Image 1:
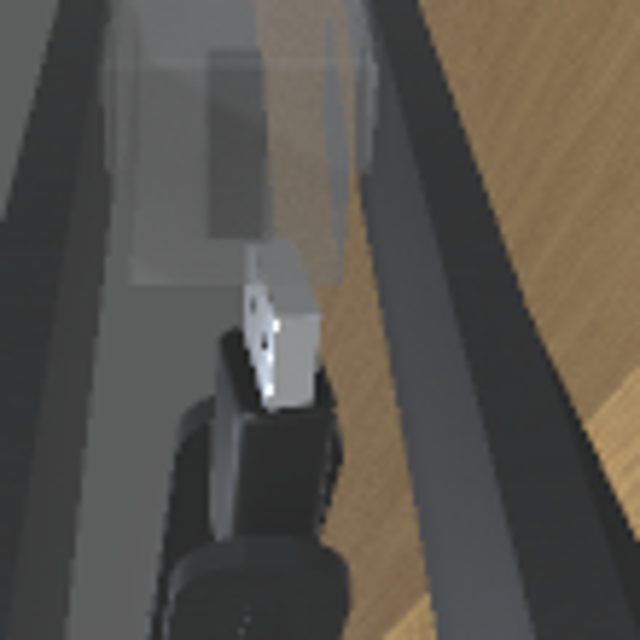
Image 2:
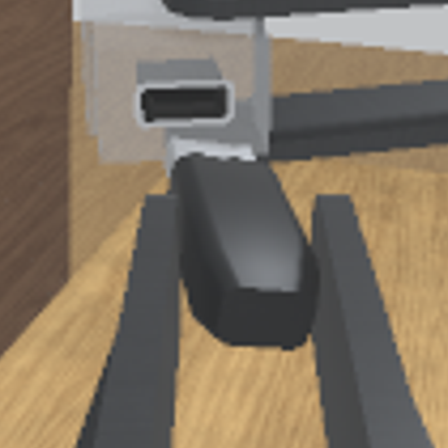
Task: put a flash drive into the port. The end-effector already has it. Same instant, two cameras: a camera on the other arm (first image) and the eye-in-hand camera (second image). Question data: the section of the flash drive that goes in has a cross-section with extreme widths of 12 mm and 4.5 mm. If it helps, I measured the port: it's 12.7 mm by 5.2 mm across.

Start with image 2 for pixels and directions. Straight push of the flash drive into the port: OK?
Not yet. Twist the flash drive 11° counterclockwise, as seen from its rear end. Shift the flash drive 1 mm left and 5 mm toward the camera. Then slide it straight in.

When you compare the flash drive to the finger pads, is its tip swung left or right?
Left

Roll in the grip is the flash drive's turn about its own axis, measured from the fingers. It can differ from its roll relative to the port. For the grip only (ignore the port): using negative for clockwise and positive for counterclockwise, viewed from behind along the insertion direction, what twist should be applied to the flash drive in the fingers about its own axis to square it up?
11°

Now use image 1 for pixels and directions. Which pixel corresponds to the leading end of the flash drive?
[284, 277]

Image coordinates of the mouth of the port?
[233, 194]

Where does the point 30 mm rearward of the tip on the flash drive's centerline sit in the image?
[265, 485]

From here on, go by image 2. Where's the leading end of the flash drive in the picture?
[207, 155]

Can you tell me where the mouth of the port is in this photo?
[184, 103]

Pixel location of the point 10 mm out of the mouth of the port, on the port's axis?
[192, 130]

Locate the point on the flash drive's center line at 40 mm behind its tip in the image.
[258, 295]

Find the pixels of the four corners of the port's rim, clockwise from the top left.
[141, 89], [227, 85], [227, 117], [142, 122]

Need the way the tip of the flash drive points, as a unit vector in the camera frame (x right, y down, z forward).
[-0.13, -0.42, 0.90]

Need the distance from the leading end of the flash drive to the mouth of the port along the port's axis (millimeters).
8 mm

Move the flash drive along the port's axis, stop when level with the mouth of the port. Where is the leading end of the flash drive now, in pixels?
[199, 132]

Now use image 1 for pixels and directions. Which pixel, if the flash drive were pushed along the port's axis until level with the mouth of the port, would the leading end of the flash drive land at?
[287, 209]

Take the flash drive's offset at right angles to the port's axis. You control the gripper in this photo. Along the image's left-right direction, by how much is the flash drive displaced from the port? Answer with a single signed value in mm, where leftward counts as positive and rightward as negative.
-5 mm

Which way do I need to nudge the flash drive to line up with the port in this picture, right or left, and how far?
Left, 5 mm
